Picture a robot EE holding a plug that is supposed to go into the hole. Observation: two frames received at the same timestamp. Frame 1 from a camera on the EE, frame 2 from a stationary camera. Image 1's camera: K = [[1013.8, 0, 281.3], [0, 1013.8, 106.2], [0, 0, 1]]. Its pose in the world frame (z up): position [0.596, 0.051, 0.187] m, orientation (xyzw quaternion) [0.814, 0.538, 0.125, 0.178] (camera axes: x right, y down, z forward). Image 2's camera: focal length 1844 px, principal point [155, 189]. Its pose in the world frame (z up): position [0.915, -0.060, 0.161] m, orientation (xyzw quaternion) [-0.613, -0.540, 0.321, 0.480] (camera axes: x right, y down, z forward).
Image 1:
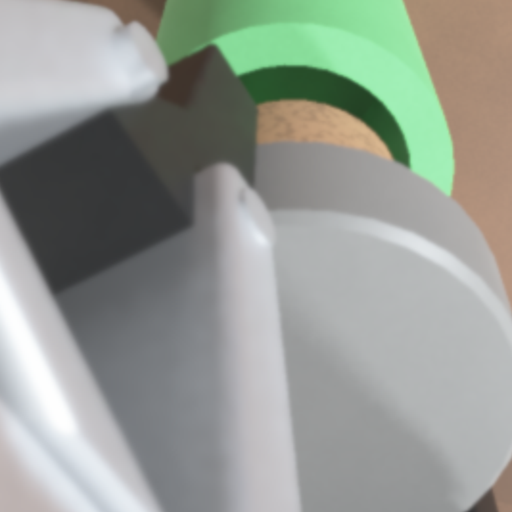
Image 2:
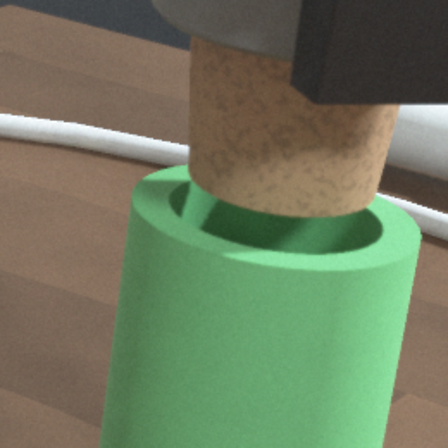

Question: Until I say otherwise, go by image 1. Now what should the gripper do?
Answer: It's lined up and straight, so push it straight in.
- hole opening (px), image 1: [289, 176]
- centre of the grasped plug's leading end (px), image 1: [291, 198]
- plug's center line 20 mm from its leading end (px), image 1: [292, 289]
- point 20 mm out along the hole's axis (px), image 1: [292, 257]
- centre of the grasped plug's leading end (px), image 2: [281, 180]
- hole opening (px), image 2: [276, 212]
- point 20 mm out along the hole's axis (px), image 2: [295, 89]
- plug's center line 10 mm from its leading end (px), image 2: [290, 119]
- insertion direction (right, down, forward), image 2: [-0.13, 0.93, 0.33]
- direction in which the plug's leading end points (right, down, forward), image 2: [-0.11, 0.93, 0.36]
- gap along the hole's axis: 5.4 mm
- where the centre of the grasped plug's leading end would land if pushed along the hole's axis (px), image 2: [276, 213]
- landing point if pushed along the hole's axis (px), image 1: [290, 178]

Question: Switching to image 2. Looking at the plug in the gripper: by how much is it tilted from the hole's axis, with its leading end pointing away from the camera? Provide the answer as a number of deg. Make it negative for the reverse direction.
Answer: 1.5
